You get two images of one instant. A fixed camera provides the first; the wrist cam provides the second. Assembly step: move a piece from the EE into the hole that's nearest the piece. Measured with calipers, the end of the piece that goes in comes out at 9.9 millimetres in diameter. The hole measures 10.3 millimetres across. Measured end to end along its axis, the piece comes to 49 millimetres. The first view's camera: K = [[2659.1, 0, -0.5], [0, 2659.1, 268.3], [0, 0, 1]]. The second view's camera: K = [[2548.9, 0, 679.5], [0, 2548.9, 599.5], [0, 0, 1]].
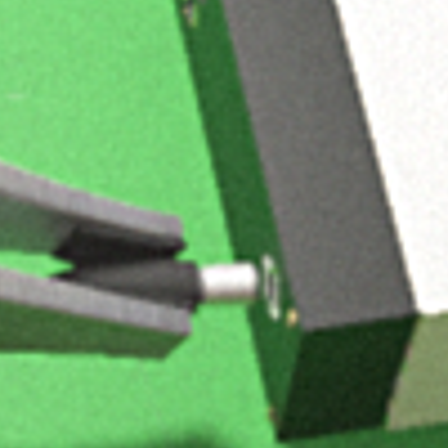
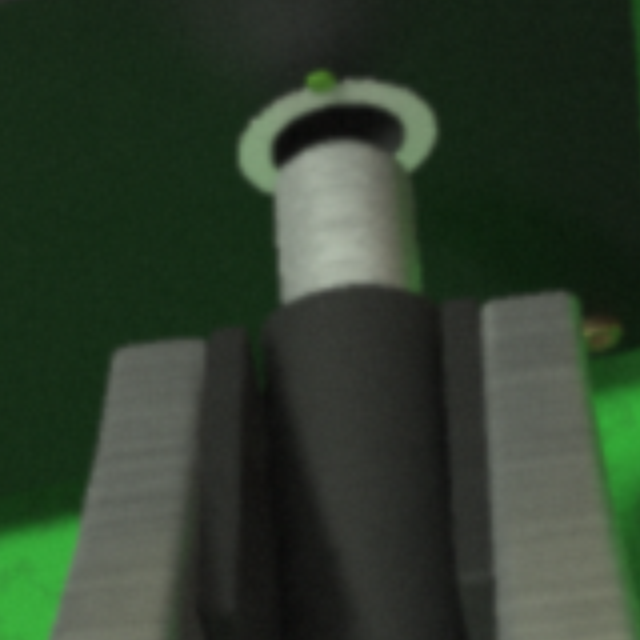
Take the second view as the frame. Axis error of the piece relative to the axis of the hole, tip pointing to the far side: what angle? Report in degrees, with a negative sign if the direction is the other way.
0
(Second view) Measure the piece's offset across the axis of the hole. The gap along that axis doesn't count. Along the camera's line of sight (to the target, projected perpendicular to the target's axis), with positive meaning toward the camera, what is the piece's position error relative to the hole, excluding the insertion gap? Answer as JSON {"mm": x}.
{"mm": 2.4}
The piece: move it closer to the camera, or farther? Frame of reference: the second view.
Farther
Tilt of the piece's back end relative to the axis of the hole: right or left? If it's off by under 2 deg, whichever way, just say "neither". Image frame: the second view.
left
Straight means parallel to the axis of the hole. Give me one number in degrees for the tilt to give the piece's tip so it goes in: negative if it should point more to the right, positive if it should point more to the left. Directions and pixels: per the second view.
+7°
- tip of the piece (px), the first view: (256, 284)
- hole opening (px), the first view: (271, 287)
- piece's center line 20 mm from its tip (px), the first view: (172, 287)
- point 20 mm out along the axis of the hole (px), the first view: (188, 299)
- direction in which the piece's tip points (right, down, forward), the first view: [1.00, -0.04, 0.03]
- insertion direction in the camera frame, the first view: [0.99, -0.15, 0.08]
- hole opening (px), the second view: (337, 143)
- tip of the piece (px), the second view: (341, 168)
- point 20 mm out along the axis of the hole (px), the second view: (390, 373)
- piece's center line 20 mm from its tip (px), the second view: (362, 408)
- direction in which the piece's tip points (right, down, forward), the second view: [-0.13, -0.91, 0.40]
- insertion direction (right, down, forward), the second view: [-0.24, -0.89, 0.39]
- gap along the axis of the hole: 3.8 mm
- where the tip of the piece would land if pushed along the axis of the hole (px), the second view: (331, 125)
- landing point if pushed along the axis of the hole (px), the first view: (272, 282)
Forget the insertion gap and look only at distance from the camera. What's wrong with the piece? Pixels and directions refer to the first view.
Too close to the camera.
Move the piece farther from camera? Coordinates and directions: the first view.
Yes
